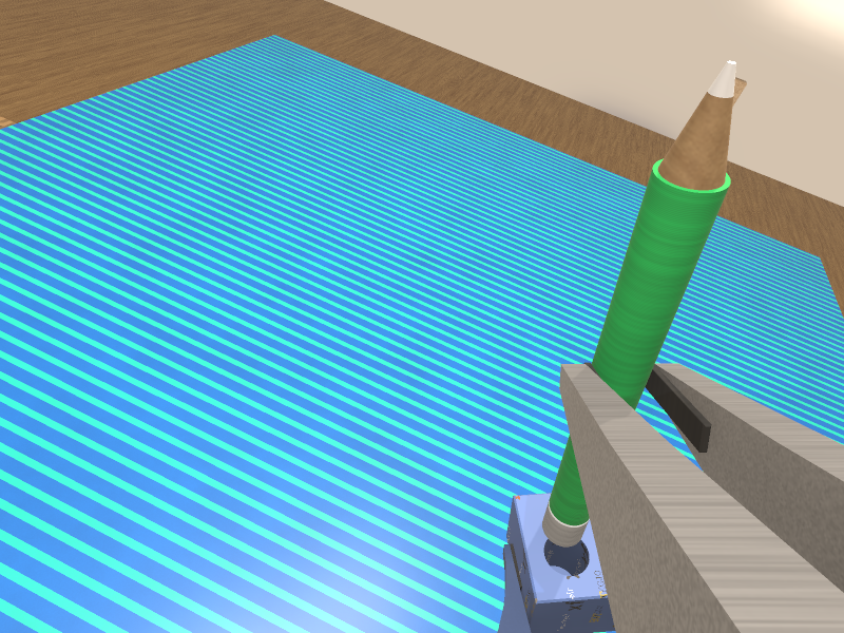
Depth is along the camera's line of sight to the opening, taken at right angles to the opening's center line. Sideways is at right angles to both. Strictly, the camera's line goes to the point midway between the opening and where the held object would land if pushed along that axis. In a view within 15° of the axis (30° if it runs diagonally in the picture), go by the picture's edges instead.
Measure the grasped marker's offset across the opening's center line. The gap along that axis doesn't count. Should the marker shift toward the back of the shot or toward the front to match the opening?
Toward the front
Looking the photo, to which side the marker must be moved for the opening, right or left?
Right
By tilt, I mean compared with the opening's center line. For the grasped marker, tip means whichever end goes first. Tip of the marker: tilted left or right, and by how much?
Left by 2°
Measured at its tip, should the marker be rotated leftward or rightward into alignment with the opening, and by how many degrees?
Rightward, 2°
